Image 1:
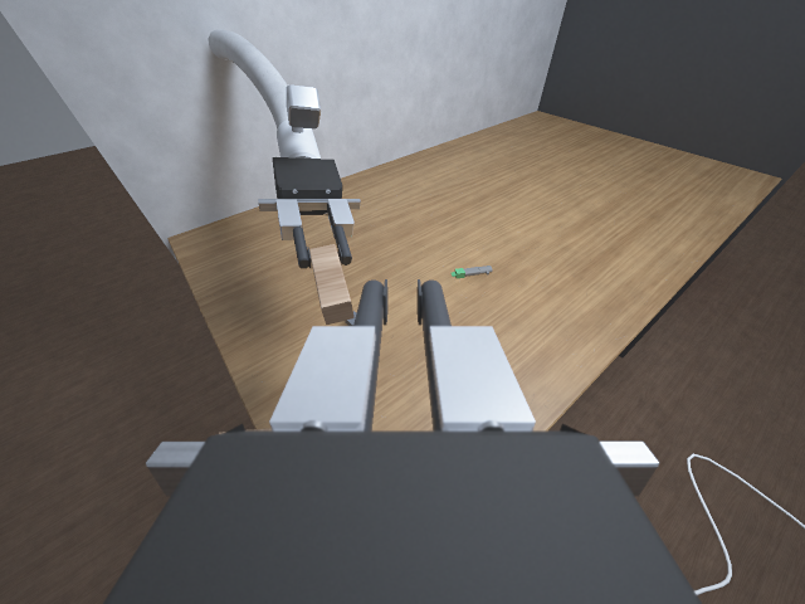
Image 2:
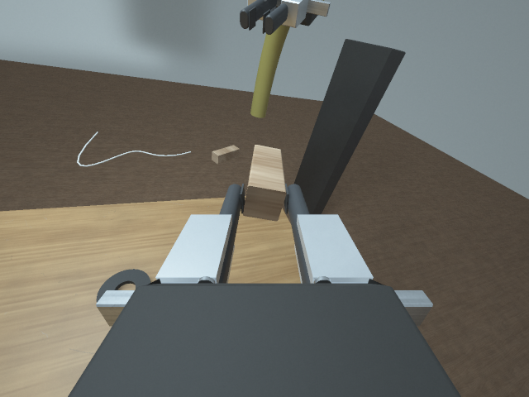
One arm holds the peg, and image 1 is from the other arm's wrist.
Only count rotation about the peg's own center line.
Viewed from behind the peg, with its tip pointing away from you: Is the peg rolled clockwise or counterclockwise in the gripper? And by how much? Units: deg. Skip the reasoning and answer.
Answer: Clockwise, 11°
